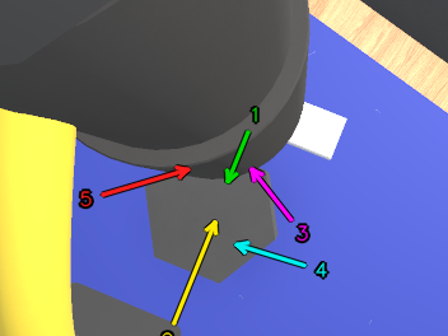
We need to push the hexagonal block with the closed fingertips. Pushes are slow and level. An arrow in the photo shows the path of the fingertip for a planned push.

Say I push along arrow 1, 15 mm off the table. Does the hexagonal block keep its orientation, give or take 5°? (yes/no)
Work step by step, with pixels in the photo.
The push goes from [248, 132] to [227, 181].
In the photo, it goes mostly down.
The center of mass is at [215, 212].
The push's line passes through the center of mass.
Pushing down, through the center of mass, slides it with almost no turn.
Answer: yes
